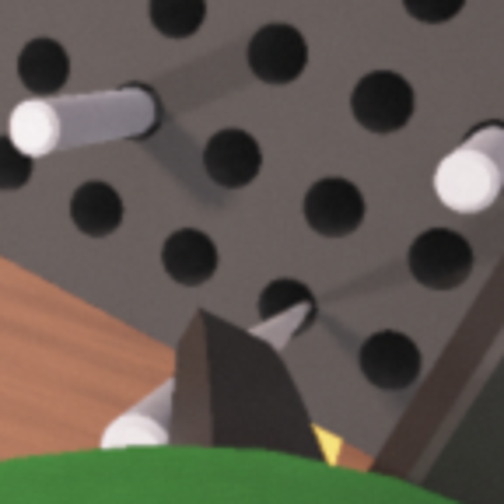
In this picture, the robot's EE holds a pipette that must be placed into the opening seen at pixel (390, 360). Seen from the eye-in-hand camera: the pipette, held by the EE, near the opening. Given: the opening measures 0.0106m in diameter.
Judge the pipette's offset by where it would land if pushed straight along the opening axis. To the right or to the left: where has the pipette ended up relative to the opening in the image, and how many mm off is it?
To the left, 14.3 mm
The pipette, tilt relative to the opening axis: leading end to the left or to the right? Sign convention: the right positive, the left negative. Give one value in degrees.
-1
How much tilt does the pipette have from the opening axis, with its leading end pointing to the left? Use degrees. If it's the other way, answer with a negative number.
1
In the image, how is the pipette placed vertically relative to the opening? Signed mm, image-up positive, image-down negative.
+8.5 mm
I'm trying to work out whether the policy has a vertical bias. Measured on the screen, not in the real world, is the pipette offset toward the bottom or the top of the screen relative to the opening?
Top
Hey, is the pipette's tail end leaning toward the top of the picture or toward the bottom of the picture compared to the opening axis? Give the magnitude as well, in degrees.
Up, 2°
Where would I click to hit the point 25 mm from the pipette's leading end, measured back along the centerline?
(271, 336)
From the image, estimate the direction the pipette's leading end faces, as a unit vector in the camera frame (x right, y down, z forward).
[0.33, -0.11, 0.94]
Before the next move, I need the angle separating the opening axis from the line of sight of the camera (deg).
18°
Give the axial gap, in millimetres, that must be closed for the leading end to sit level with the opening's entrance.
1.1 mm
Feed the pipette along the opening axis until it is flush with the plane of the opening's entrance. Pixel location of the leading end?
(307, 304)
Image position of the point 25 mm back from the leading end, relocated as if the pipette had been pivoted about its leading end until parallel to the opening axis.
(268, 341)
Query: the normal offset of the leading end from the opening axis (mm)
16.6 mm
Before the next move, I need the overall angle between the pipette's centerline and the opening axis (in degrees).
2°
